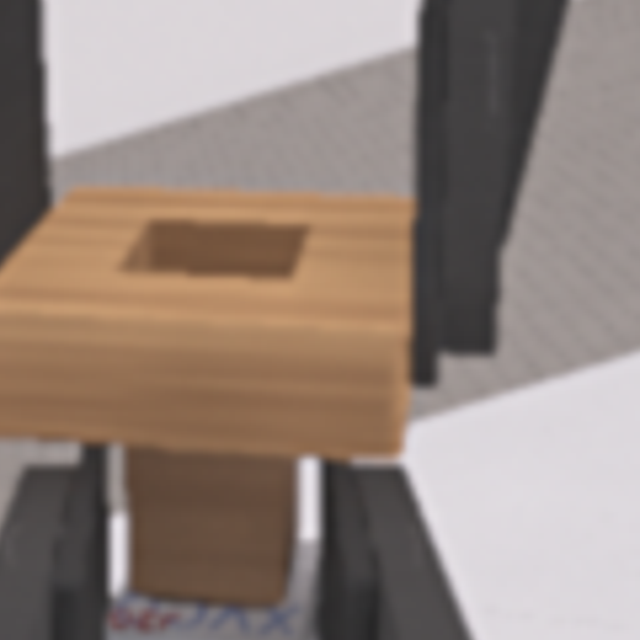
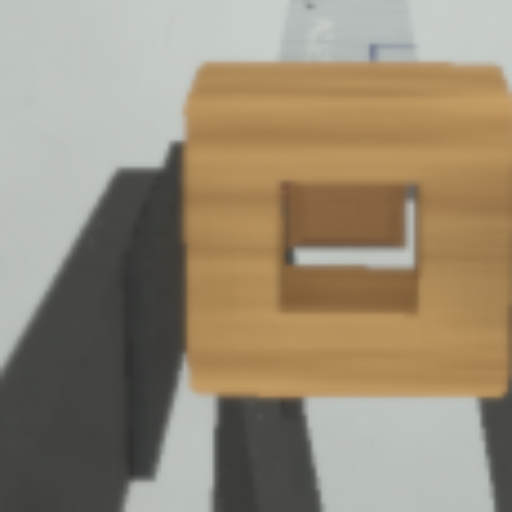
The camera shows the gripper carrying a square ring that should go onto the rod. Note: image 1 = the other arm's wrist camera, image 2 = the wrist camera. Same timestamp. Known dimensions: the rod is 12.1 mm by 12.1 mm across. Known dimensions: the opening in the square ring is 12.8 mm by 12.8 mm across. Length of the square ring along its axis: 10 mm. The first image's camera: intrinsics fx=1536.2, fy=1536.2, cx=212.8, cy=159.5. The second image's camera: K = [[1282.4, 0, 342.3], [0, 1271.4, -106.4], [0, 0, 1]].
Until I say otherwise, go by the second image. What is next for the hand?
It's lined up and straight, so slide it straight on.
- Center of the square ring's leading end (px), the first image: (218, 365)
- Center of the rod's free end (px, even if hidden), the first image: (215, 375)
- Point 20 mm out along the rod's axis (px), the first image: (212, 123)
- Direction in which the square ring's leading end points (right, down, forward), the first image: [0.01, 0.96, 0.27]
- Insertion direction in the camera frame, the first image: [0.01, 0.96, 0.27]
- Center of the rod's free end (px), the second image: (346, 201)
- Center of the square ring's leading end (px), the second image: (349, 205)
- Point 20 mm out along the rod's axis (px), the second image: (345, 299)
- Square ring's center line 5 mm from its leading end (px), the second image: (349, 227)
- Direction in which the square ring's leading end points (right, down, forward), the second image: [0.01, -0.18, 0.98]
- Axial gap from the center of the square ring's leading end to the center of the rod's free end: 0.8 mm
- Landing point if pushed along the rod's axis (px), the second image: (349, 201)
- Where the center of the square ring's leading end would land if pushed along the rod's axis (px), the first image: (218, 375)
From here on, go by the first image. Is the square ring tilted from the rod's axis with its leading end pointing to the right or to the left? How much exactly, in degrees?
0 degrees
